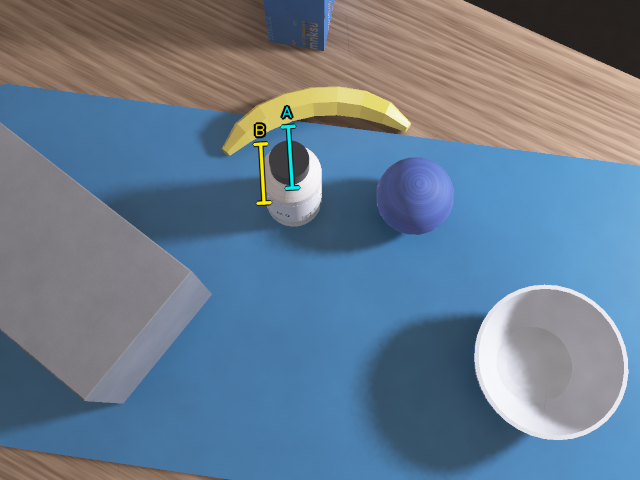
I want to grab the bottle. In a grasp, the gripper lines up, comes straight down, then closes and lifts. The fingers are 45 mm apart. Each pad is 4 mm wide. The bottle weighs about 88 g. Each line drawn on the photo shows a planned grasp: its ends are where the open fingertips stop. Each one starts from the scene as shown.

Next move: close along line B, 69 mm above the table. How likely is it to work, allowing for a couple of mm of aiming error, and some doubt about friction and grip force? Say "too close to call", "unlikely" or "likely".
unlikely

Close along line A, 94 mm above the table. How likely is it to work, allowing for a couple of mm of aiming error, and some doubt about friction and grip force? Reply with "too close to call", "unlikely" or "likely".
unlikely

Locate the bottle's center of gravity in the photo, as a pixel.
(291, 184)
